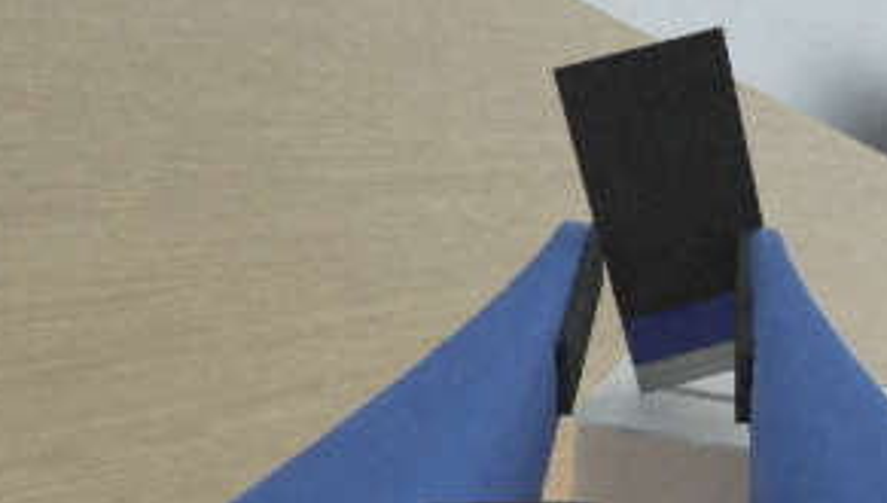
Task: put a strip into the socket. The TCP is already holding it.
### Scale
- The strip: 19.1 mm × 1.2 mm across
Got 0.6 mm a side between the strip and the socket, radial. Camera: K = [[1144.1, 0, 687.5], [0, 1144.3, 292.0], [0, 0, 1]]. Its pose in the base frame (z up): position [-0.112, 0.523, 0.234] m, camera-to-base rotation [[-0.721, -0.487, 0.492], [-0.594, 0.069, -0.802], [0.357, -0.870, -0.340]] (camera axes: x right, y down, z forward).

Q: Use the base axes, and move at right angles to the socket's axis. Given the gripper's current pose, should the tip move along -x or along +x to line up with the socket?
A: -x

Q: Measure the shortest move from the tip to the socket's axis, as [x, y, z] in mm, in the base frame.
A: [-1.4, -0.4, 0.5]

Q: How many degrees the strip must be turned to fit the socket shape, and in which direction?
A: 22.4° clockwise

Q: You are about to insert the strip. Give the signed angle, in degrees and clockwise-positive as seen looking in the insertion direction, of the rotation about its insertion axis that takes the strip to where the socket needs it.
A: +22.4°

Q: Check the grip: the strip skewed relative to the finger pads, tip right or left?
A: right

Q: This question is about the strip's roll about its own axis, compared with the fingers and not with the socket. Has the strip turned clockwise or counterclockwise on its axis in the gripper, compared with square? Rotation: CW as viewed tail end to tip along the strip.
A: counterclockwise

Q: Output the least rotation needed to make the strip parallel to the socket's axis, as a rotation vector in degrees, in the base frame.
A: [15, -8, -3]

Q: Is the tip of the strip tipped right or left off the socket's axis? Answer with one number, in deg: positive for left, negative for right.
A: -15.7

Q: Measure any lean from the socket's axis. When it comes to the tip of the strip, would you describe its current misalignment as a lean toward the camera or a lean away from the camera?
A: Away

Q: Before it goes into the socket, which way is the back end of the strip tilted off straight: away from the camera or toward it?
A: The back end is tilted 8.2° toward the camera.

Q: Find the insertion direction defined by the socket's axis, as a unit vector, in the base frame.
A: [-0.27, -0.13, -0.95]

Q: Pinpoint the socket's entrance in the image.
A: [724, 397]

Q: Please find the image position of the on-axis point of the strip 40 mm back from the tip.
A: [640, 57]

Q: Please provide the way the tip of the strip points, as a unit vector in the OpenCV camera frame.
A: [0.21, 0.89, 0.41]

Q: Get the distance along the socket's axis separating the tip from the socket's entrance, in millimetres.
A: 3 mm

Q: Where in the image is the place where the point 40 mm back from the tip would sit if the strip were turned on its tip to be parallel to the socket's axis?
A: [740, 43]

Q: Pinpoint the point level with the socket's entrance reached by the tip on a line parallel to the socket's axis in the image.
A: [713, 395]

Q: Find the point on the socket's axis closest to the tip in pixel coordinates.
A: [726, 375]
